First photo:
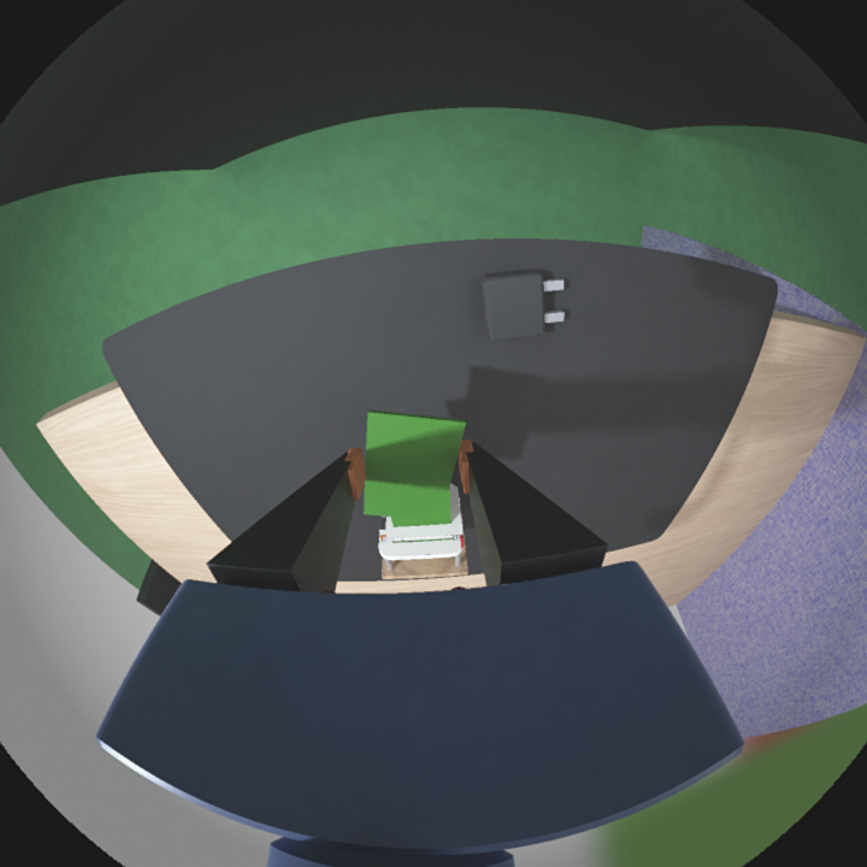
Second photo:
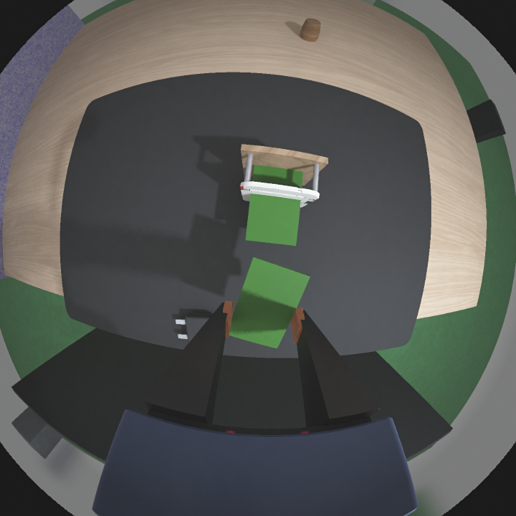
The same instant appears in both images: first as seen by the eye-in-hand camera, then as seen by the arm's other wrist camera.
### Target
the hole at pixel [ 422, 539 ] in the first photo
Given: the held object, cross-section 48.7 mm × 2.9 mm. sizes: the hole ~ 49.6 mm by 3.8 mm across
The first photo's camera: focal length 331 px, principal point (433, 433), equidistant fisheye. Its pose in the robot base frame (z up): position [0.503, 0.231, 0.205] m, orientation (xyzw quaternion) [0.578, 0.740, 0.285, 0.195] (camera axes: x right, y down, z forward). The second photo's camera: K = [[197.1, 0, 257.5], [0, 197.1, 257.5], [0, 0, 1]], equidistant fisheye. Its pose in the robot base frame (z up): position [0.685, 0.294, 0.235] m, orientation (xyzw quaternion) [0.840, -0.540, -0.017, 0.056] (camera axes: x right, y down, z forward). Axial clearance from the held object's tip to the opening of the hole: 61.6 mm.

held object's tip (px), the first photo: (402, 516)

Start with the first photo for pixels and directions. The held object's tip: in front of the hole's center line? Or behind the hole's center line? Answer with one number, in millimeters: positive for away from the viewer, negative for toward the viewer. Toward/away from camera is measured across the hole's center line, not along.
-18
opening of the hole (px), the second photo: (278, 193)
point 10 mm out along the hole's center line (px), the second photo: (276, 204)
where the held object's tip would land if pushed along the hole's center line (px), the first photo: (412, 560)
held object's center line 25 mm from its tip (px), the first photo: (406, 488)

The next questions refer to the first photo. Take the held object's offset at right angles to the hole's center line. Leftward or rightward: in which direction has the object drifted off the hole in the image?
Leftward

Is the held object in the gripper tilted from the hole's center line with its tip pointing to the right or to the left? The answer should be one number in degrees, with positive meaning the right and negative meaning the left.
-14

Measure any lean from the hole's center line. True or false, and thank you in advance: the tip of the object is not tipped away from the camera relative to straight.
True

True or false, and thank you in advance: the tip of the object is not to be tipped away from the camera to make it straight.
False
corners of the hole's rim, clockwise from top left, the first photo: (392, 539), (452, 535), (453, 539), (392, 543)
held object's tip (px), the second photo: (282, 266)
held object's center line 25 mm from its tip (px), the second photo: (271, 294)
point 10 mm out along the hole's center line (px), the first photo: (421, 533)
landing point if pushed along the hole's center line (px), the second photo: (291, 189)

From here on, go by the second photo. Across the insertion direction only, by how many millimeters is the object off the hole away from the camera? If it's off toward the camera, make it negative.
-18 mm

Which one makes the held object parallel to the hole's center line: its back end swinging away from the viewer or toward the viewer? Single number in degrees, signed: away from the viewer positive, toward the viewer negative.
-4

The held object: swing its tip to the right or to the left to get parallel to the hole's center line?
left

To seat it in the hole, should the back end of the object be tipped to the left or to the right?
right

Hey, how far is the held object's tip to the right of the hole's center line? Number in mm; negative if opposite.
+10

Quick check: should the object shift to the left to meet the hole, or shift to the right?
It should shift to the left.
